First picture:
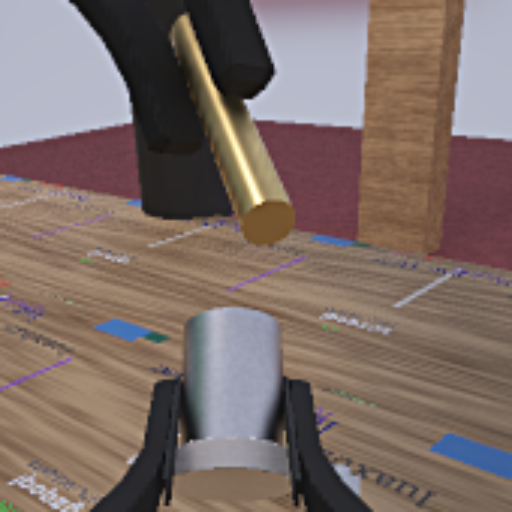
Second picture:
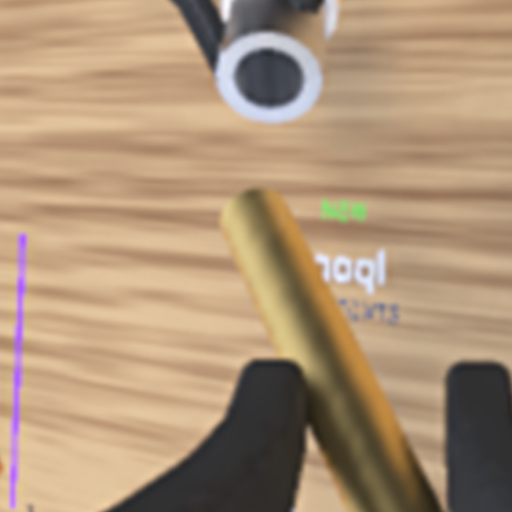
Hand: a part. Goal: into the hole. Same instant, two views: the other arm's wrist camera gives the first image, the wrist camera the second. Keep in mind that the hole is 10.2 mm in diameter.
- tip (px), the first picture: (268, 223)
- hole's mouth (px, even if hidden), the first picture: (232, 331)
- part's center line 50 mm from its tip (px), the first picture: (208, 78)
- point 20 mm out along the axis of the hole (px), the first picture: (232, 220)
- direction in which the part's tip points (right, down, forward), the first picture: [0.20, 0.75, -0.63]
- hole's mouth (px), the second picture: (268, 78)
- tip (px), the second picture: (254, 216)
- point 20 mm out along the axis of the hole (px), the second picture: (256, 161)
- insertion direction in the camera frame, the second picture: [0.07, -0.62, 0.78]
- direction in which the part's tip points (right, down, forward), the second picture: [-0.30, -0.58, 0.76]
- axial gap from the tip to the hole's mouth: 22 mm
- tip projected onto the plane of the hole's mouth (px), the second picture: (268, 121)
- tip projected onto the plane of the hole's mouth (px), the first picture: (271, 343)

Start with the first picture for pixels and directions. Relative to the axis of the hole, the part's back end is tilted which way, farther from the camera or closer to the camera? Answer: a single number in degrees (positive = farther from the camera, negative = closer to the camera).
17

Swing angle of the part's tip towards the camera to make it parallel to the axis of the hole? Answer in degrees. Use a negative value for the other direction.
-17

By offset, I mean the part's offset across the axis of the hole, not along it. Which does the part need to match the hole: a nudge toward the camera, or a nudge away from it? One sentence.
It needs a nudge toward the camera.

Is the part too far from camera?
Yes

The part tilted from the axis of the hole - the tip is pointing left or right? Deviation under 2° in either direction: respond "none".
right

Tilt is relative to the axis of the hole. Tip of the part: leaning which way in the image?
Right

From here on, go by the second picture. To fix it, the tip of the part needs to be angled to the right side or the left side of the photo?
It needs to be angled to the right side.

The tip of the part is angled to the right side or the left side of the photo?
It is angled to the left side.
